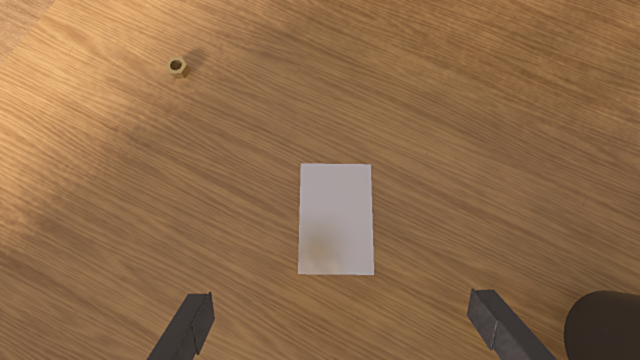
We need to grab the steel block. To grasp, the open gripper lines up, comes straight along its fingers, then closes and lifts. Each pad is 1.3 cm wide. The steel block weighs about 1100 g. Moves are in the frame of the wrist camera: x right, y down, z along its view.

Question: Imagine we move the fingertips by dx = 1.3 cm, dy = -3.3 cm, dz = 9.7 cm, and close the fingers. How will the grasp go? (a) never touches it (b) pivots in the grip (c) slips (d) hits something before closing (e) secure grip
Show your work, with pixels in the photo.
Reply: Open fingertips: (278, 203) and (418, 202)
Their height above the table: 1.6 cm
Way in: clear.
The fingers overlap it by 3.8 cm from their tips.
Width at the pads: 4.6 cm
Once gripped, the pads press on it head-on.
Weight: about 1100 g
Center of mass: (333, 219)
The pads can hold that.
Answer: e
